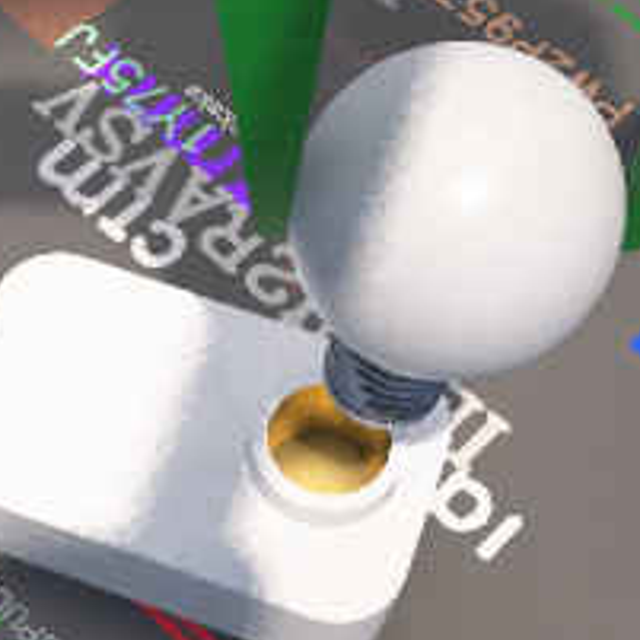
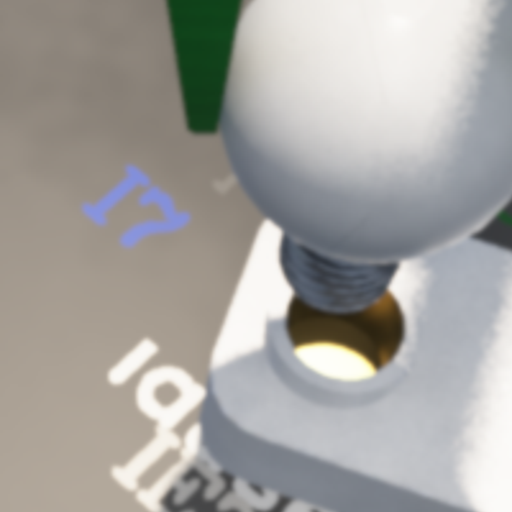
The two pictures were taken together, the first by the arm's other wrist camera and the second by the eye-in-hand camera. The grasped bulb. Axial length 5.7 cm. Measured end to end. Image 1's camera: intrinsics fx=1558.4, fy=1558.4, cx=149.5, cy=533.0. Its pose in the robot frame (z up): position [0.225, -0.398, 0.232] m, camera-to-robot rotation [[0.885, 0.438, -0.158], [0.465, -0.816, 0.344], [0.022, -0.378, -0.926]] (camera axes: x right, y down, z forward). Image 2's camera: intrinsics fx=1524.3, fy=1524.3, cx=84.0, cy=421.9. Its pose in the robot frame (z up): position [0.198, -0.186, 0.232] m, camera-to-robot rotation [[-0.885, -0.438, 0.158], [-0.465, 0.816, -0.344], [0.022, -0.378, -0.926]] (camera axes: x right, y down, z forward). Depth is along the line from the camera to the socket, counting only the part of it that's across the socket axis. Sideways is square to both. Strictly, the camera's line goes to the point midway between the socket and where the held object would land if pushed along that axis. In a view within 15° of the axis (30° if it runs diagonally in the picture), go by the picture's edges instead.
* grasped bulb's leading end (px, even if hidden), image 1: [381, 376]
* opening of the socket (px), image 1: [329, 438]
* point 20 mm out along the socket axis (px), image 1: [348, 374]
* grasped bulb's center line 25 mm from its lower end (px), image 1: [424, 279]
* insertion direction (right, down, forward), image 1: [-0.02, 0.38, 0.93]
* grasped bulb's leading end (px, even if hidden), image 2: [337, 260]
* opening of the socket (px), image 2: [345, 322]
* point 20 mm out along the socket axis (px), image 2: [371, 258]
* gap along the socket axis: 19.4 mm
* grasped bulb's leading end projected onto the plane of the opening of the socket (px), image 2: [314, 322]
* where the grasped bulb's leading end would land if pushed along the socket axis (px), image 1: [360, 438]
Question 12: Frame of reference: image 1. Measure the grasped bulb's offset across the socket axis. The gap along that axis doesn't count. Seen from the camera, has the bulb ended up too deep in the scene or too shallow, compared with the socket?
Too deep
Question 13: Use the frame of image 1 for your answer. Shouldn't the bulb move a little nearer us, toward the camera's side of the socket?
Yes
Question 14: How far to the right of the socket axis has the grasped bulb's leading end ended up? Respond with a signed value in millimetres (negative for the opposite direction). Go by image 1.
4.4
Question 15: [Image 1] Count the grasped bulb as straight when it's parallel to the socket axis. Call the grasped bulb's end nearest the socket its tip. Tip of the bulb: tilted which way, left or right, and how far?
3° to the left
